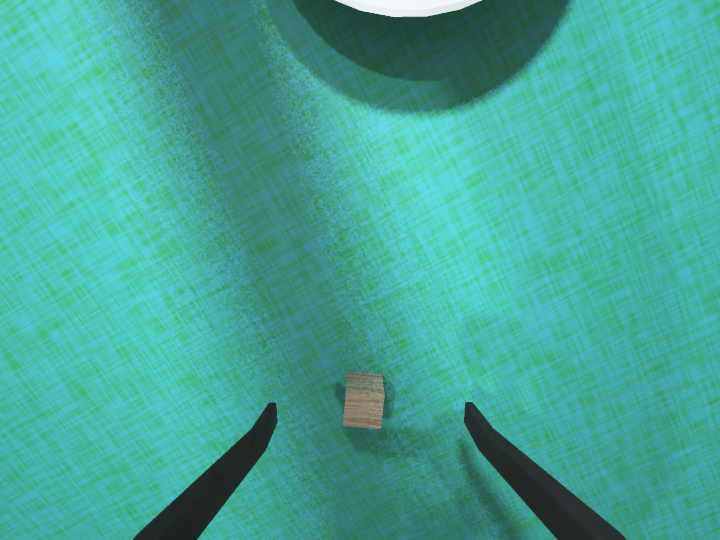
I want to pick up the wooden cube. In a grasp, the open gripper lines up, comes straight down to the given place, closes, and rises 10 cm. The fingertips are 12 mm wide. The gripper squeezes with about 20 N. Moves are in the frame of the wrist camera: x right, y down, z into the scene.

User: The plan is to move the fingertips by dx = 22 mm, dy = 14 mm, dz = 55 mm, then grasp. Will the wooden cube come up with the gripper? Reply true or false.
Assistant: true

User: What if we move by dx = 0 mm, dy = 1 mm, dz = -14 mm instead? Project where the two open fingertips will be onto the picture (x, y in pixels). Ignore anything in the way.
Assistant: (267, 431) and (476, 431)

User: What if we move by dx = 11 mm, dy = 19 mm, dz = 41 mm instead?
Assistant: (312, 412) and (458, 411)

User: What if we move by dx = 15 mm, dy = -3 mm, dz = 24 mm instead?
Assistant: (315, 387) and (474, 387)

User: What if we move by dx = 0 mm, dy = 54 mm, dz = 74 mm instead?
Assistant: (305, 437) and (428, 437)

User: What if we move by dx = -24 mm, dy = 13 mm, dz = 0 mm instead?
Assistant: (226, 441) and (414, 440)

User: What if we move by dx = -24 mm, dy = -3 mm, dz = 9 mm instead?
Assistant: (235, 399) and (411, 398)

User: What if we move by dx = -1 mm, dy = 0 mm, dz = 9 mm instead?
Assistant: (279, 405) and (456, 404)
